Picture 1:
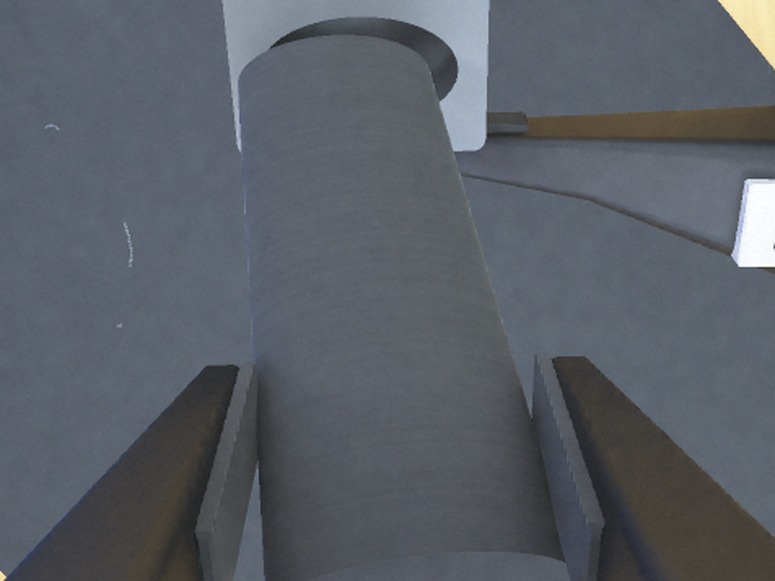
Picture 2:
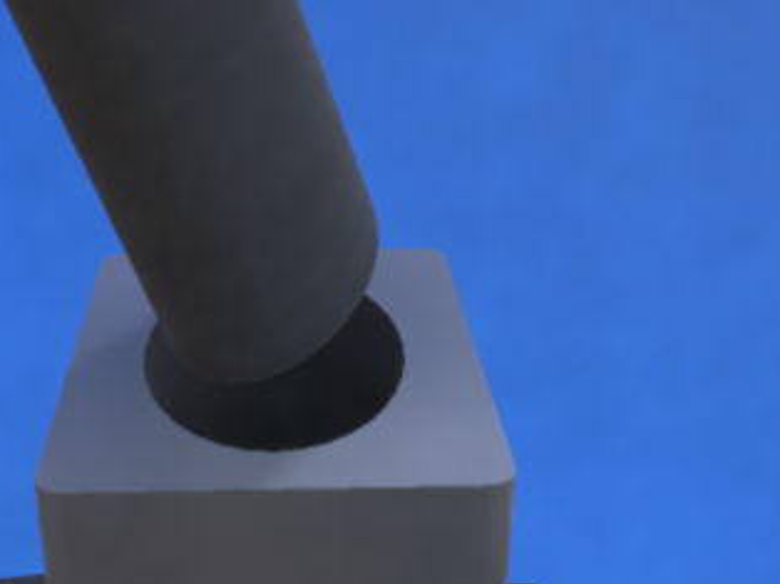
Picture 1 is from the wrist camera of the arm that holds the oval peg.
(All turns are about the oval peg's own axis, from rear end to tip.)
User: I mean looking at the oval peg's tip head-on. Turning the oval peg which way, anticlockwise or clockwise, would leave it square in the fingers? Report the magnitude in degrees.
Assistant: Clockwise, 2°

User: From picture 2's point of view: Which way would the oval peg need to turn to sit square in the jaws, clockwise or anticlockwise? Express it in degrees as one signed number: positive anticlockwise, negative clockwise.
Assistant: 2
